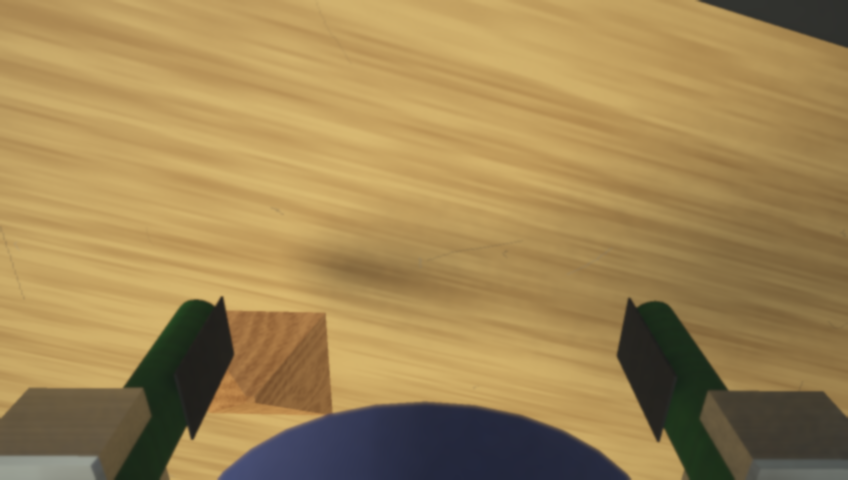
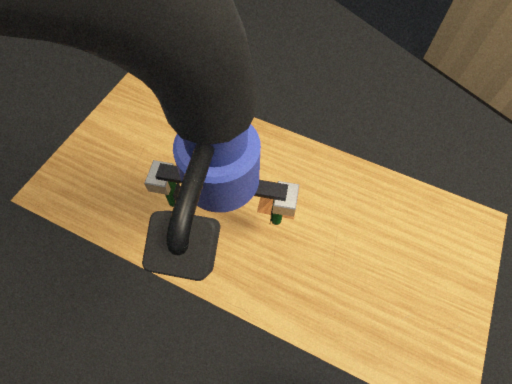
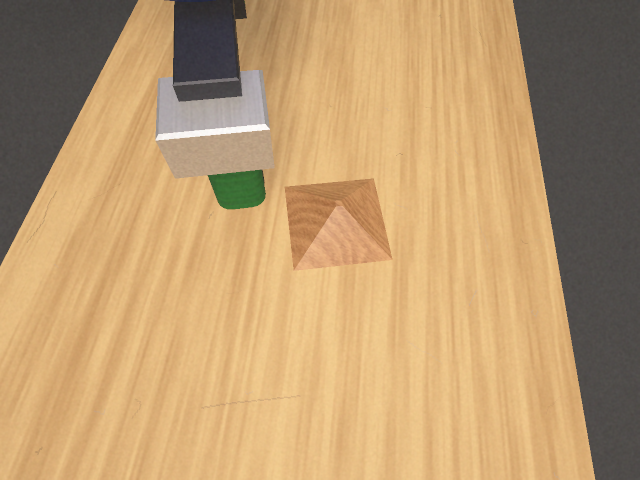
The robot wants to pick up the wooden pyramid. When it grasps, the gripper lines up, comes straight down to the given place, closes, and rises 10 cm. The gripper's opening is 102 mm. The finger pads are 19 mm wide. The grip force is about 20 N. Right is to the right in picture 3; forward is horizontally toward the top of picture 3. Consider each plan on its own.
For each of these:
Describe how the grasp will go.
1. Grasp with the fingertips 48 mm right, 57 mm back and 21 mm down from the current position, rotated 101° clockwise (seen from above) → It slips out of the fingers as they lift.
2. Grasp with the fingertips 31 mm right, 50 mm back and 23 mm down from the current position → It slips out of the fingers as they lift.
